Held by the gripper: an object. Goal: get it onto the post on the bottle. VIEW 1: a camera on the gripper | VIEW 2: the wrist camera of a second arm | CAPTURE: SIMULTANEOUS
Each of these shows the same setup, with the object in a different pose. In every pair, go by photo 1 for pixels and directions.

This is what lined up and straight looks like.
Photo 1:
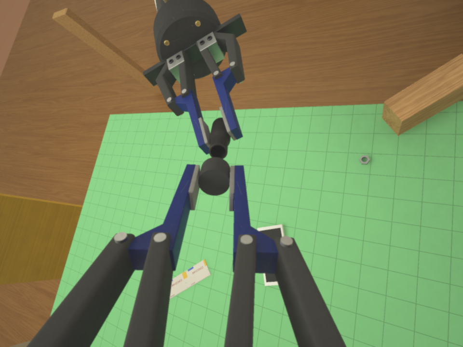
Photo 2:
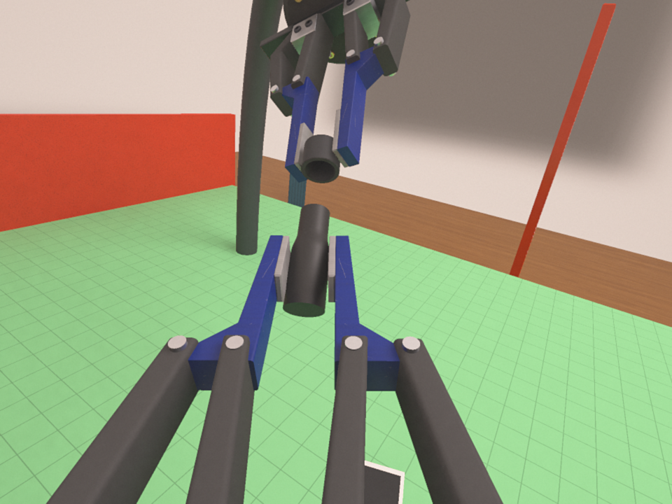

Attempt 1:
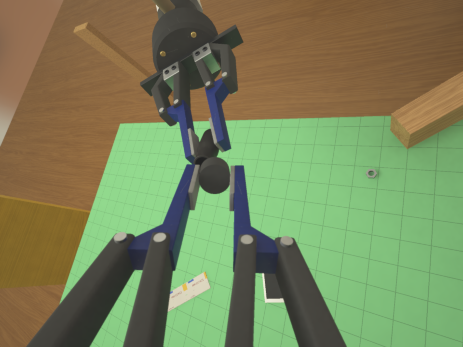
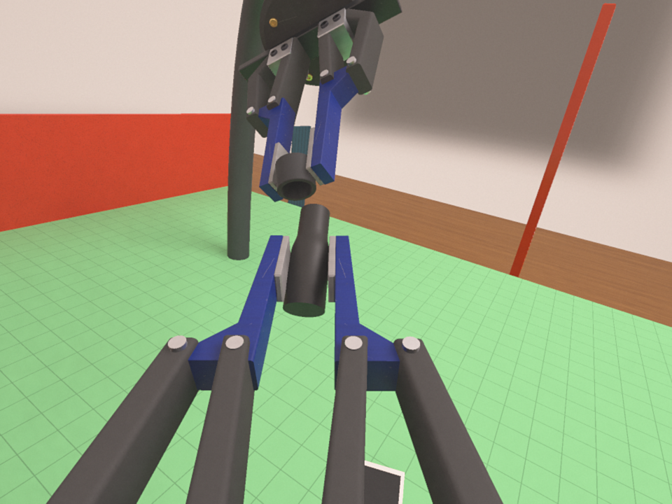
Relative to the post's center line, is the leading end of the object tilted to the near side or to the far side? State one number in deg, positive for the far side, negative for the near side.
11

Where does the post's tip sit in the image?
(203, 164)

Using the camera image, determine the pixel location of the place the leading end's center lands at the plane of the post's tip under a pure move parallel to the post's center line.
(217, 161)

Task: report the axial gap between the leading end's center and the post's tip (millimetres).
12.7 mm

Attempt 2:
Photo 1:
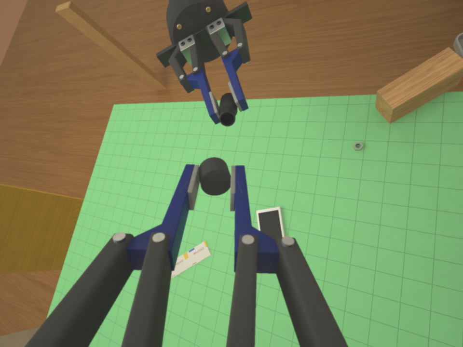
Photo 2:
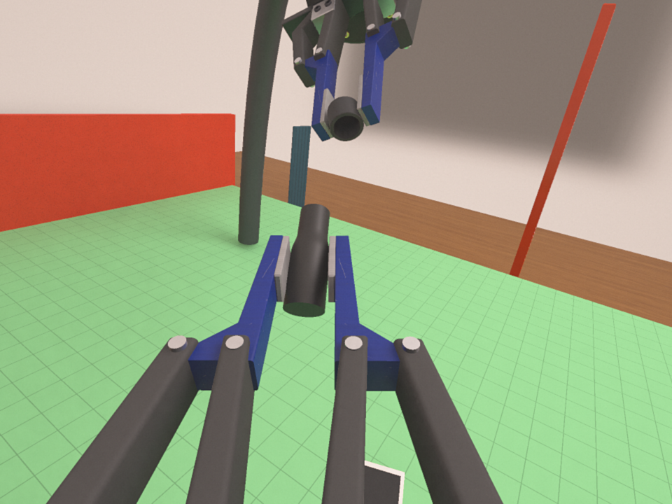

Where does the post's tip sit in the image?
(227, 119)

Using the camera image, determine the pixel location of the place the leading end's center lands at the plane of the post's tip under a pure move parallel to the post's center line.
(219, 131)

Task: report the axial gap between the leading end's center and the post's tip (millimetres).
58.0 mm

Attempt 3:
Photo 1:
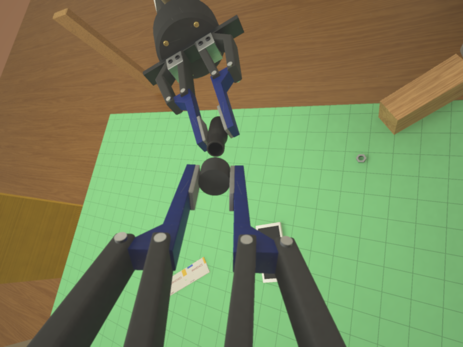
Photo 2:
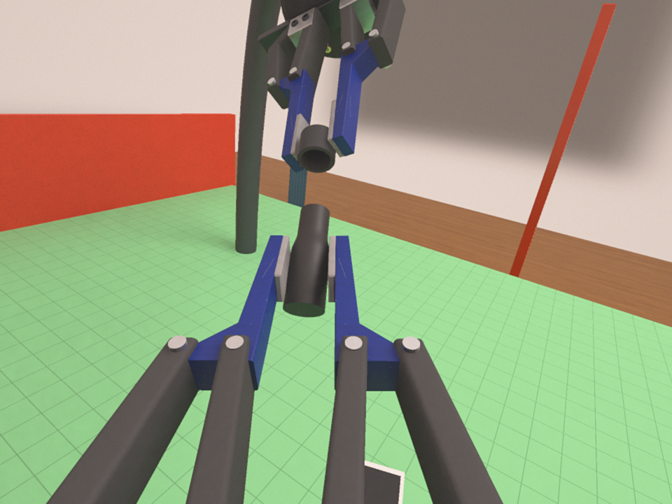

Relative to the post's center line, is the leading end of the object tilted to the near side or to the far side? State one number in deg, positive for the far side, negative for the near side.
0

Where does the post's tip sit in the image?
(215, 149)

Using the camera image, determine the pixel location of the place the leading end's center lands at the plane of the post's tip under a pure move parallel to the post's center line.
(218, 147)

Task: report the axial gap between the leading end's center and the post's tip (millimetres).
29.0 mm

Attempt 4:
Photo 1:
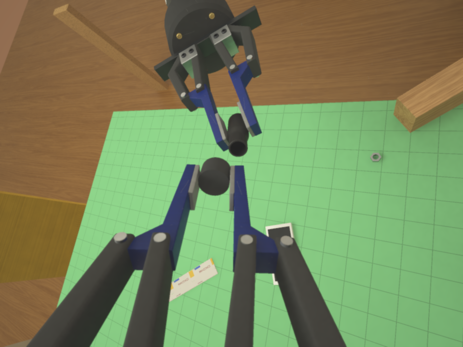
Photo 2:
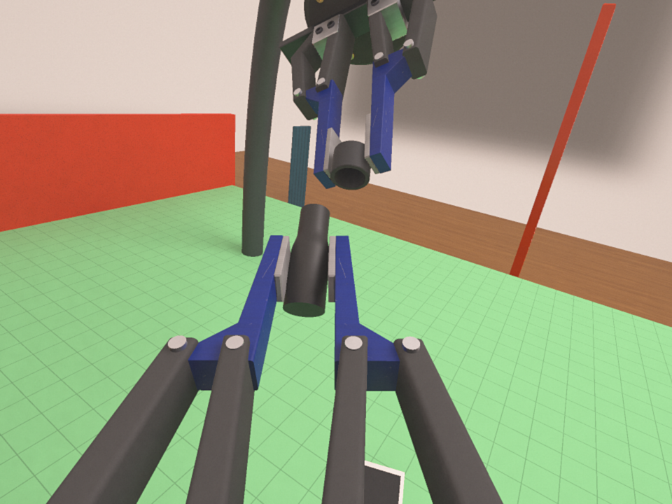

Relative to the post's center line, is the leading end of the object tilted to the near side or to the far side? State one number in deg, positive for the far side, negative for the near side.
0

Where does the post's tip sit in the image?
(238, 148)

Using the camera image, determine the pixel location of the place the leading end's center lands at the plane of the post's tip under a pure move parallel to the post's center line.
(218, 155)

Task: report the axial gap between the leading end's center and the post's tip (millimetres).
18.1 mm
